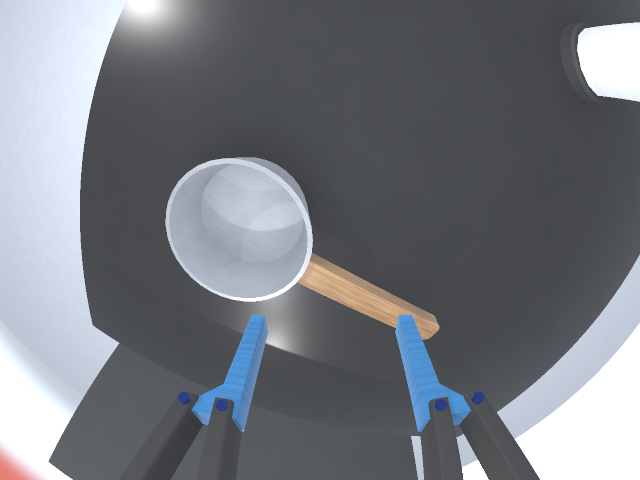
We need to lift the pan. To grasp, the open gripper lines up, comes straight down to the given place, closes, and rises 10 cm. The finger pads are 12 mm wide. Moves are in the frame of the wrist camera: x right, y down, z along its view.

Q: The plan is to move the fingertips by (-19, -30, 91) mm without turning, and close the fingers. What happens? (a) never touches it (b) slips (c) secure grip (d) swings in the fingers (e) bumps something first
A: d

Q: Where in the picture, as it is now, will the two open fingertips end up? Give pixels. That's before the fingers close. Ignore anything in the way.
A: (265, 253) and (342, 253)
